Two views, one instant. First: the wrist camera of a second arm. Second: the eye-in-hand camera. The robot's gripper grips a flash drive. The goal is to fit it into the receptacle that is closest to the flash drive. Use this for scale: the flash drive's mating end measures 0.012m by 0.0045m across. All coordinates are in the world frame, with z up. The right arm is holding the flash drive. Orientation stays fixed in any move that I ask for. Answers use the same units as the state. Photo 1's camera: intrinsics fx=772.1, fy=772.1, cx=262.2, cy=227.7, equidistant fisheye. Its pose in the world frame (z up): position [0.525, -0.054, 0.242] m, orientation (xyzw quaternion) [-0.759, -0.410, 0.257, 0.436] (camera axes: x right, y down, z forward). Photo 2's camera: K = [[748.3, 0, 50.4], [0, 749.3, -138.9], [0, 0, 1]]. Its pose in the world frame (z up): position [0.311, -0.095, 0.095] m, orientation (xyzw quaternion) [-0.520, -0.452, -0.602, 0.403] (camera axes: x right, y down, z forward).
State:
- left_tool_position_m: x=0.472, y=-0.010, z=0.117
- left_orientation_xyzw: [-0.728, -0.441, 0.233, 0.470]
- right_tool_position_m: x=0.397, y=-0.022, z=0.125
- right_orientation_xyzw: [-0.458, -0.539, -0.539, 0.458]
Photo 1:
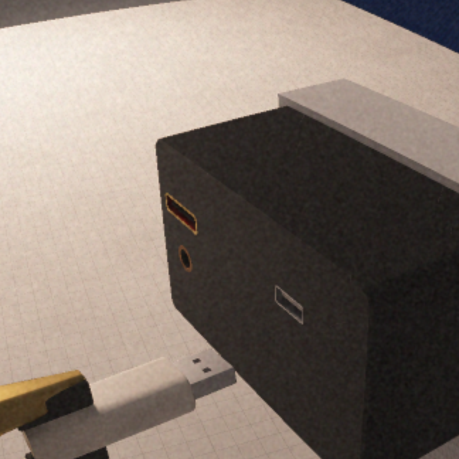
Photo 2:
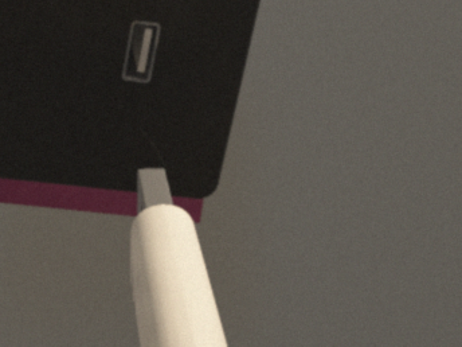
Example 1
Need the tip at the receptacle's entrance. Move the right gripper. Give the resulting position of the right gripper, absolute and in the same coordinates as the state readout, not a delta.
x=0.385, y=0.005, z=0.125
